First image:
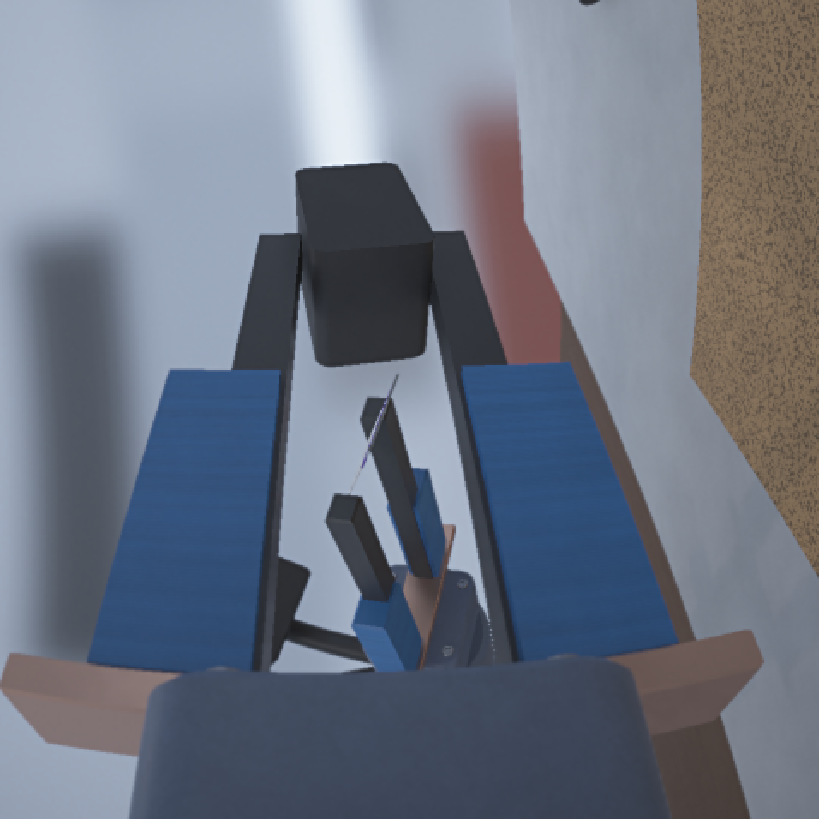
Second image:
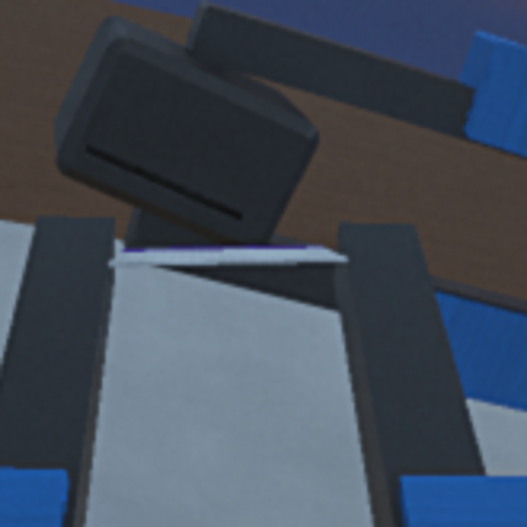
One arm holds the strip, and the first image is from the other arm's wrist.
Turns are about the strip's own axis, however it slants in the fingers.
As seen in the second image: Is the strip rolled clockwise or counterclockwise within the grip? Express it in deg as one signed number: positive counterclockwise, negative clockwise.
2
